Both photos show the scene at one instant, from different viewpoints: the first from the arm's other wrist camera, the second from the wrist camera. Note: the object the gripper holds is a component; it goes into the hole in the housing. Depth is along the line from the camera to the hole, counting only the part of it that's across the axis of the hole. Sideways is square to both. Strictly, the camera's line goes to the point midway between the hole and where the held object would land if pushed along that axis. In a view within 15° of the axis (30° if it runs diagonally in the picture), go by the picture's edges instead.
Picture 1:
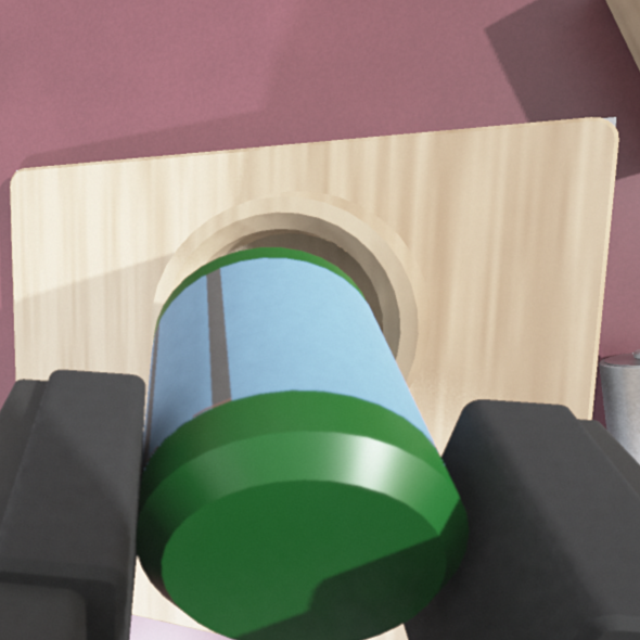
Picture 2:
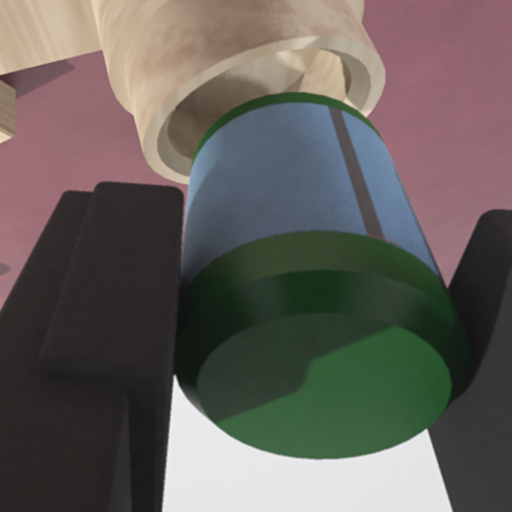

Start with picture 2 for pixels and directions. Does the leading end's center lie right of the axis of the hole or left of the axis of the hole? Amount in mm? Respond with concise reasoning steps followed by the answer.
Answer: Leading end at (285, 168), hole at (263, 124)
Gap along the axis ≈ 6.7 mm
Pushed straight in, it lands at (267, 123)
Its miss has a component of 4.6 px right
Scale that way ≈ 8.19 px/mm
Offset = 4.6 / 8.19 = 0.6 mm
Answer: right, 0.6 mm

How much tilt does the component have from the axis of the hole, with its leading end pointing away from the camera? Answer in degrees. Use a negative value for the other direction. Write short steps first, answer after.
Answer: If it were straight, the component would be seen about 66° from end-on
It's seen about 35° from end-on
Its rear end leans 66 - 35 = 31° towards the camera, so its leading end points away from the camera
Answer: 31

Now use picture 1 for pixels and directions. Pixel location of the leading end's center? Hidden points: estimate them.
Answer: (258, 335)

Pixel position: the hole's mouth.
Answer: (273, 330)

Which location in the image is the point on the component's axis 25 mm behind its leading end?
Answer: (288, 519)

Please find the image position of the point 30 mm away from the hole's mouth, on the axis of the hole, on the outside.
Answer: (208, 365)

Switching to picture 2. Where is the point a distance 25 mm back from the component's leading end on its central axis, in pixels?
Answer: (311, 342)

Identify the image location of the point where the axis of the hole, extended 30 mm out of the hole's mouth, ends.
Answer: (357, 371)

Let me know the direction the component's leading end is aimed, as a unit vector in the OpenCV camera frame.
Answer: [0.10, -0.57, 0.82]

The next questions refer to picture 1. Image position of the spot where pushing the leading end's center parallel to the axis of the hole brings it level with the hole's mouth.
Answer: (268, 329)

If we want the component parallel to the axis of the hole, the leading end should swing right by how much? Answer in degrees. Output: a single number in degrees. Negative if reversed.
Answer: 15

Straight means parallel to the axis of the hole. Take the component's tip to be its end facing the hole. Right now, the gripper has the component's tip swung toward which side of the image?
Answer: Left
